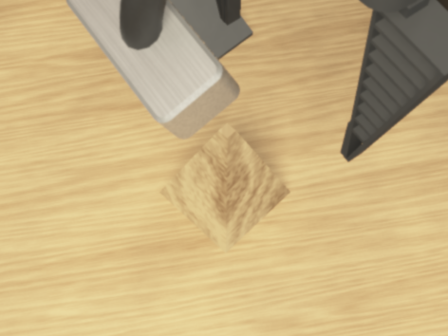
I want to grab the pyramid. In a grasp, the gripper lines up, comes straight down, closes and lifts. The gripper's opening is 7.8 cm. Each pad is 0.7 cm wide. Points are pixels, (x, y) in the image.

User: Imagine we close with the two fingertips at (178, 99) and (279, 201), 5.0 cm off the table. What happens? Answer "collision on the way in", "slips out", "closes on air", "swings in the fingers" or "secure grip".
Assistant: secure grip
